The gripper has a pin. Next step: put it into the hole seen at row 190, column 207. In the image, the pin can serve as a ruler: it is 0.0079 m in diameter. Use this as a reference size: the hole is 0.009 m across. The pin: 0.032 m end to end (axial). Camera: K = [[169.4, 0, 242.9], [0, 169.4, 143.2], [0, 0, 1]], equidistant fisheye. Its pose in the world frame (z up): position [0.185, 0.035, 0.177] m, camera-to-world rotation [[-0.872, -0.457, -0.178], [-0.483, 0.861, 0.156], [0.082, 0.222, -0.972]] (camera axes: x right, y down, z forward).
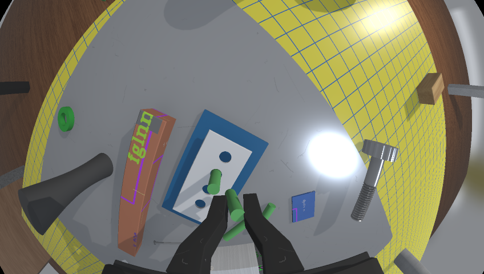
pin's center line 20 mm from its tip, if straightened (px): [230, 210]
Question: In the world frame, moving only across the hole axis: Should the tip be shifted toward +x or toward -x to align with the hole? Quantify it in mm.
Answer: 14.0 mm +x
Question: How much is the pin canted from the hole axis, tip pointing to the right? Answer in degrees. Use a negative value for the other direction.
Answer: -5
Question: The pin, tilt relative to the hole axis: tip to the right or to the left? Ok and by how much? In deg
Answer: 5 degrees left
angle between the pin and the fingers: 25 degrees
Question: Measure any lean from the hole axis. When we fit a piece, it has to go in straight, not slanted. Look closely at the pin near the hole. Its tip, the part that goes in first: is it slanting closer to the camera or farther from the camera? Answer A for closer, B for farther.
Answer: B
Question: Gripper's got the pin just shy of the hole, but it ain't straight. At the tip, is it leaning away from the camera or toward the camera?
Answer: Away
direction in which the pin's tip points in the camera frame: [-0.20, -0.08, 0.98]
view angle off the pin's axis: 23 degrees
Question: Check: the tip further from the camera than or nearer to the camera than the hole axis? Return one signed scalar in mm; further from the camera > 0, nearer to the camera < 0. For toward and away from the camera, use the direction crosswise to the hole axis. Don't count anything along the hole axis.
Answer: -5.8
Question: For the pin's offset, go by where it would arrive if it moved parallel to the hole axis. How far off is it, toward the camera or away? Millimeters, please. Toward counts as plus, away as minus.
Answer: +5.8 mm
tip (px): [230, 193]
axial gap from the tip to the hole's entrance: 12.2 mm
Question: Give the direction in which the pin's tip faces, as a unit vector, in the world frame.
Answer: [0.03, 0.18, -0.98]
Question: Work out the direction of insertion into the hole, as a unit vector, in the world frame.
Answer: [0.00, 0.00, -1.00]
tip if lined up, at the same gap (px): [205, 198]
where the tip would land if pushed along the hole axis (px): [230, 186]
